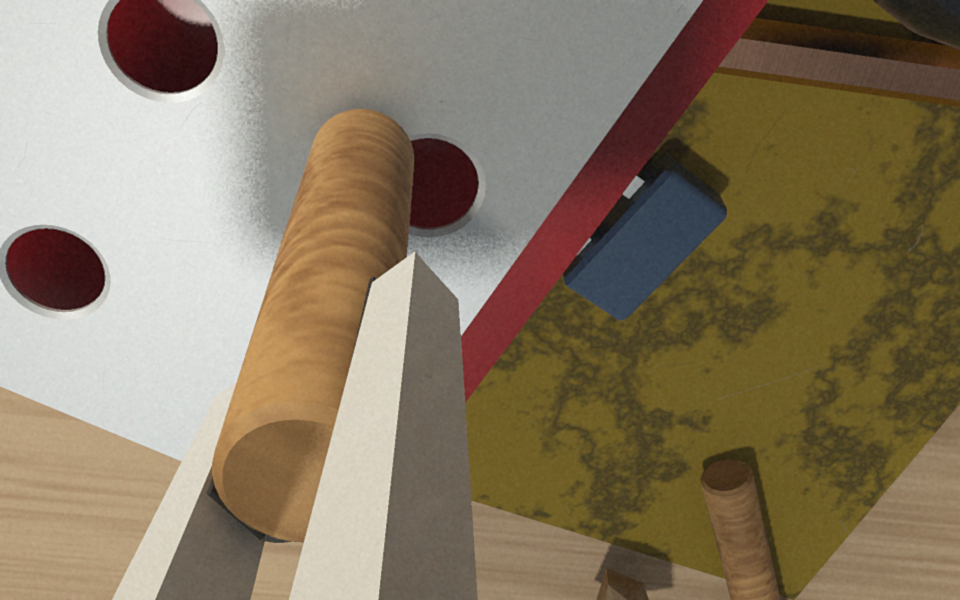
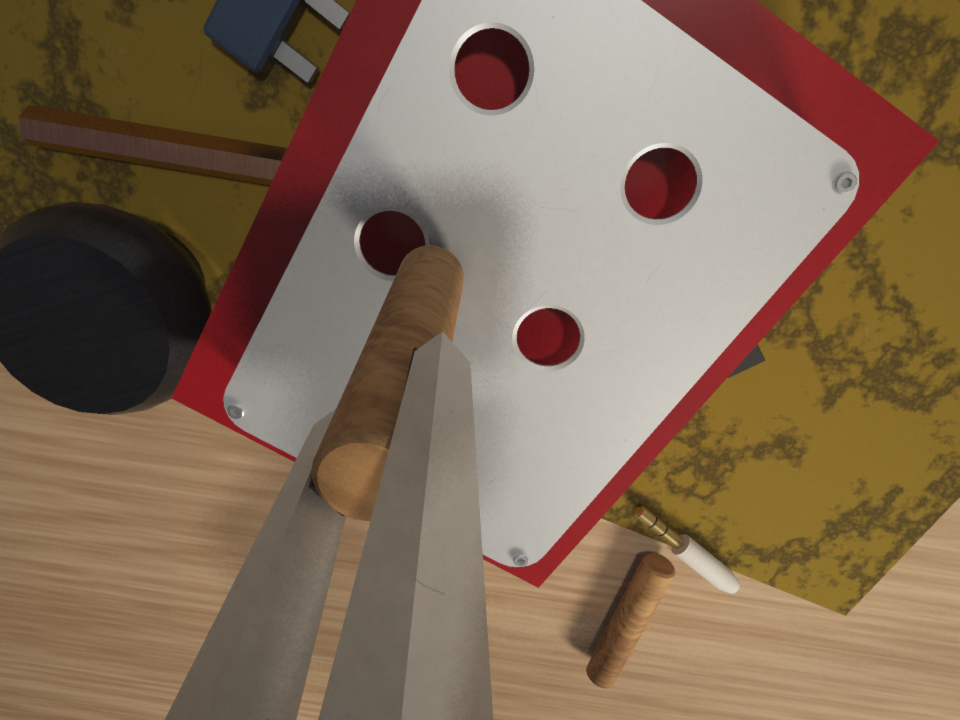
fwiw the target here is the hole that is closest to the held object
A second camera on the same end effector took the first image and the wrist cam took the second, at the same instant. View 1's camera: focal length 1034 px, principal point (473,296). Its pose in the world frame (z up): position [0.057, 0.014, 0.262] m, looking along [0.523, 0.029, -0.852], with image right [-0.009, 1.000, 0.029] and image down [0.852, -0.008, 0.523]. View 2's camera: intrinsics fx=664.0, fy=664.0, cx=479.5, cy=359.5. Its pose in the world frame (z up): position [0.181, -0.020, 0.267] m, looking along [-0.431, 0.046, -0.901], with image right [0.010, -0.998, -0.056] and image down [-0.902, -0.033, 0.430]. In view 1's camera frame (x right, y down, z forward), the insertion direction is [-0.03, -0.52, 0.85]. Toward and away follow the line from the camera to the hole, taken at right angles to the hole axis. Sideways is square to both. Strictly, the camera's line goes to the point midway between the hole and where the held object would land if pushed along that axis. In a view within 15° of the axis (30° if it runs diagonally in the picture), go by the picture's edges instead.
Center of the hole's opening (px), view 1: (428,186)
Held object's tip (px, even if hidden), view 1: (363,155)
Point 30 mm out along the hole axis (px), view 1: (426,275)
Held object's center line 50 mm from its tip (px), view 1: (335,302)
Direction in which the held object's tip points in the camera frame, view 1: [-0.02, -0.48, 0.88]
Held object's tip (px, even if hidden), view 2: (432,275)
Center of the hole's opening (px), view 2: (391,244)
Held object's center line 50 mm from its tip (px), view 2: (402,368)
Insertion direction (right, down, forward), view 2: [0.06, -0.43, 0.90]
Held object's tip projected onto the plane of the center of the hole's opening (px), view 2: (433,272)
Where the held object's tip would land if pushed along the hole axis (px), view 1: (364,149)

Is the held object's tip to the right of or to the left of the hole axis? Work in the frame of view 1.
Left

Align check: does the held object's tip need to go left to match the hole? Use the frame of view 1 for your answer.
No

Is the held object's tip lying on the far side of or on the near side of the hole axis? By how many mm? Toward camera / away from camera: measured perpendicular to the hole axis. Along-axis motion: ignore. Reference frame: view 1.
Near side, 5.9 mm

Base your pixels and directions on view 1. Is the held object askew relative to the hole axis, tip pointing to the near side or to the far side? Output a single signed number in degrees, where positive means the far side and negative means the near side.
+2.7

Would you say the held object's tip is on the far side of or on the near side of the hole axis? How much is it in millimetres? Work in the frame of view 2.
Far side, 1.4 mm

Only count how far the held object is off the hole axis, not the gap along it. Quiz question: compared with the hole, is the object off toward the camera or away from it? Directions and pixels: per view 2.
Away from it

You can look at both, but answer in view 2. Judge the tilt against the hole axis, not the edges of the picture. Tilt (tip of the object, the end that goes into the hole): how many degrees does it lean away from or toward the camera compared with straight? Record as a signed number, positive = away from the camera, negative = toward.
-2.3°

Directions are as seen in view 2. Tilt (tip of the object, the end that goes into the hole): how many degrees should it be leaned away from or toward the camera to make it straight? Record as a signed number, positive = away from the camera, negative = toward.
2.3°
